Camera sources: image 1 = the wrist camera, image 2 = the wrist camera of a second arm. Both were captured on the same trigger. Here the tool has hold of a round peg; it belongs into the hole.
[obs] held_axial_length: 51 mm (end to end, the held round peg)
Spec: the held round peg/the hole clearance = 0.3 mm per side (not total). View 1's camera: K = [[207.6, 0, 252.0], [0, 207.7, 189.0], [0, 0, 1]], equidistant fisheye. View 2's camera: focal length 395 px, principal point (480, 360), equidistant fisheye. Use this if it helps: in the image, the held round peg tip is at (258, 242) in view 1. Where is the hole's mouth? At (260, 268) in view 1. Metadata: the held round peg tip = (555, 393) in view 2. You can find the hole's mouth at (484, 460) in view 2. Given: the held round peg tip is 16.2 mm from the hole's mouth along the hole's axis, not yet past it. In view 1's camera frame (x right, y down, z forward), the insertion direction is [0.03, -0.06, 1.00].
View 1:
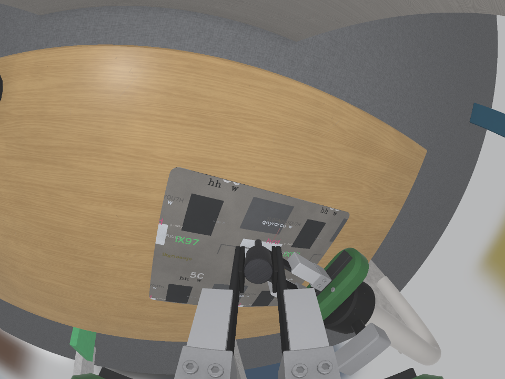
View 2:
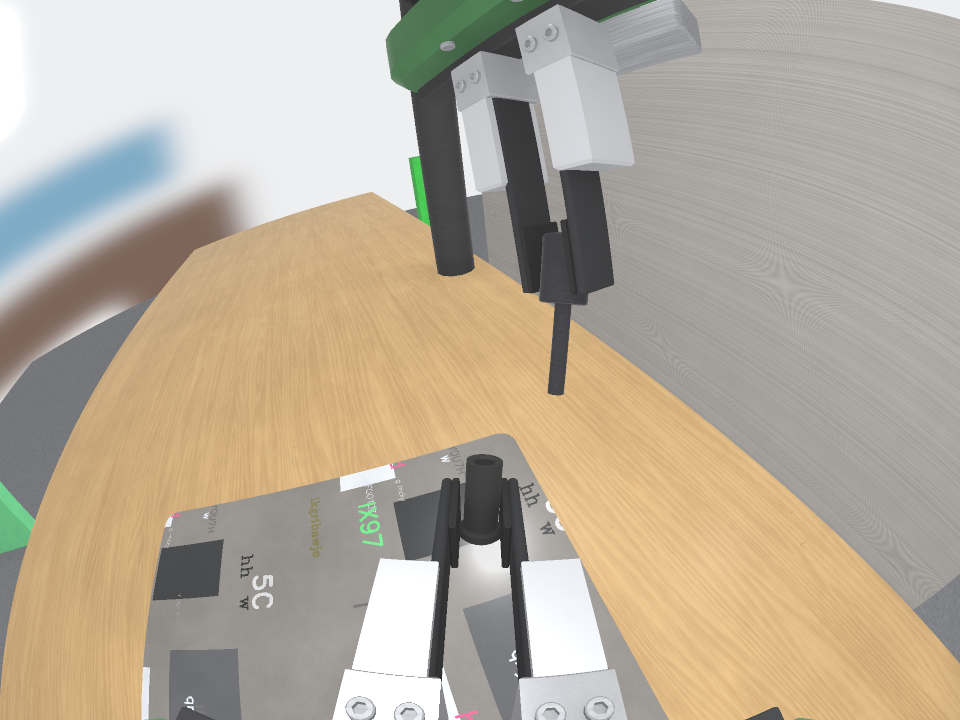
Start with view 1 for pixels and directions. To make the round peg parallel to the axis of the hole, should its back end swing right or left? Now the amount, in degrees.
0 degrees
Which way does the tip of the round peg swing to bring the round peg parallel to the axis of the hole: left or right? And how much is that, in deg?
0 degrees
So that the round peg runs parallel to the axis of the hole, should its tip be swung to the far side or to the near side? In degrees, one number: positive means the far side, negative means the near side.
0
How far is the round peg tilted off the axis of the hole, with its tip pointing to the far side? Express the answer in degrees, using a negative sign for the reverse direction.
0
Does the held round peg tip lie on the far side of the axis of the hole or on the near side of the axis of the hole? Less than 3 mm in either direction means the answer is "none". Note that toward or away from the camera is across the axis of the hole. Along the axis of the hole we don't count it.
near side
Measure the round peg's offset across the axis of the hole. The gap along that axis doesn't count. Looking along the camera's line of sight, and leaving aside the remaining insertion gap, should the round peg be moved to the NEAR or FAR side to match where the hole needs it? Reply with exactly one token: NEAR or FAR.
FAR
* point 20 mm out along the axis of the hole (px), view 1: (261, 279)
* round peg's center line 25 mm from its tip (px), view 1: (258, 254)
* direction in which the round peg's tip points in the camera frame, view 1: [0.03, -0.06, 1.00]
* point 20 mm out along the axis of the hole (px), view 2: (489, 391)
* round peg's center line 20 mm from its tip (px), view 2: (561, 332)
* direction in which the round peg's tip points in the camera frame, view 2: [-0.06, 0.99, 0.13]
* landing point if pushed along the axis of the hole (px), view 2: (550, 440)
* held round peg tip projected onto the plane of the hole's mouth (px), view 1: (258, 236)
